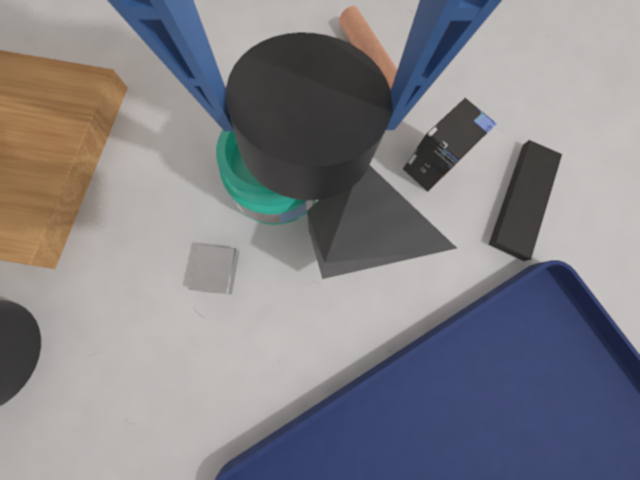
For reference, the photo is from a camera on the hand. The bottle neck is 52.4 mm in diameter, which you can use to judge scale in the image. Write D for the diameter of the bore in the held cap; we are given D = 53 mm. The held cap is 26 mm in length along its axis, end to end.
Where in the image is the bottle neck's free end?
(268, 148)
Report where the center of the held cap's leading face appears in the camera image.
(307, 139)
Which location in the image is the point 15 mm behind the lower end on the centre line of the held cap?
(309, 114)
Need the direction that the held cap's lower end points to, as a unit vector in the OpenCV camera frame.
[-0.09, 0.32, 0.94]
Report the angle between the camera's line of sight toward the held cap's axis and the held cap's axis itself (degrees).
36
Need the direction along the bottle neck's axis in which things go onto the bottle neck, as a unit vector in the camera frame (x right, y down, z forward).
[-0.04, 0.26, 0.97]
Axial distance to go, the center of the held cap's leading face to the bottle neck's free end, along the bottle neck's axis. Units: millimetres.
24.2 mm
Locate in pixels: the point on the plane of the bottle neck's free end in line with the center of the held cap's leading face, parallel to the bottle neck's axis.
(307, 166)
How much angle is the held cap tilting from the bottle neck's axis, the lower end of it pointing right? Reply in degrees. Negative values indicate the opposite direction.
-3
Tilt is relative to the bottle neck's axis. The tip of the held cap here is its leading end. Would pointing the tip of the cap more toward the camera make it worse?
Yes
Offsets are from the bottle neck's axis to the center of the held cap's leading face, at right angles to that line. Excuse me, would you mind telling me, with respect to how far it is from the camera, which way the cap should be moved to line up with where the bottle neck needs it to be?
Farther from the camera
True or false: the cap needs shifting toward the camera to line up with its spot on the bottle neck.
False
